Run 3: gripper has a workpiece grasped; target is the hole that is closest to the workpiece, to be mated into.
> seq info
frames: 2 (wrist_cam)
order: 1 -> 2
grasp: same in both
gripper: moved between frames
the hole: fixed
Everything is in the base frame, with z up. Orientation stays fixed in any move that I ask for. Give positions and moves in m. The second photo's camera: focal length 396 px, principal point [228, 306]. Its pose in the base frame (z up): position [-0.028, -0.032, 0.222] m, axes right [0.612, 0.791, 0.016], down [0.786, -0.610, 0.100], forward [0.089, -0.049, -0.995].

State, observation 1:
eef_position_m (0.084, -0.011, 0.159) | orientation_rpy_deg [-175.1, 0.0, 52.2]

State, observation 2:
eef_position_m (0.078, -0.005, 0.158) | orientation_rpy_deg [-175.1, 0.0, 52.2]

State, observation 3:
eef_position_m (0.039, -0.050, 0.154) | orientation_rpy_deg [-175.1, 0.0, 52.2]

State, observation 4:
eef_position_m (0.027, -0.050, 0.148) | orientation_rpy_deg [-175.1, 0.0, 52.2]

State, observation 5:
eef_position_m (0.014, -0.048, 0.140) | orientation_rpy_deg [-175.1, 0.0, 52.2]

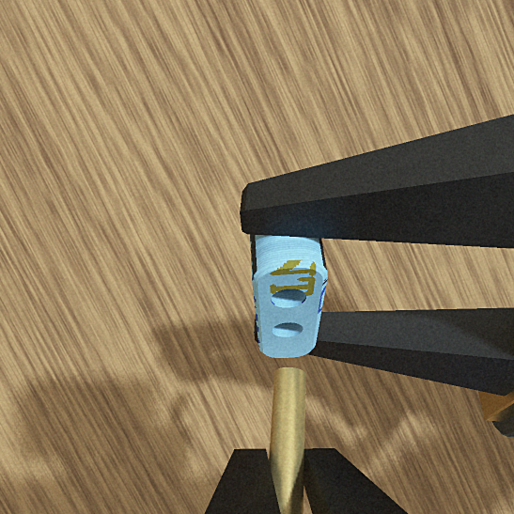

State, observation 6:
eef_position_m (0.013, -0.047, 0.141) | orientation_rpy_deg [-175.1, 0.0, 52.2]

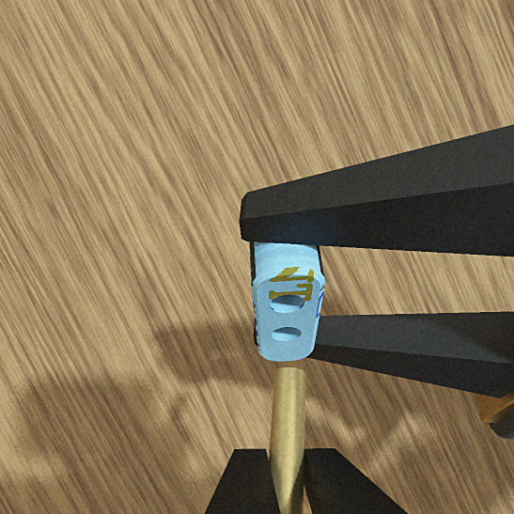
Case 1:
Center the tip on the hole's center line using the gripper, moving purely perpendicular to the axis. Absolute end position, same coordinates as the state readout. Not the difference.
(0.013, -0.047, 0.141)
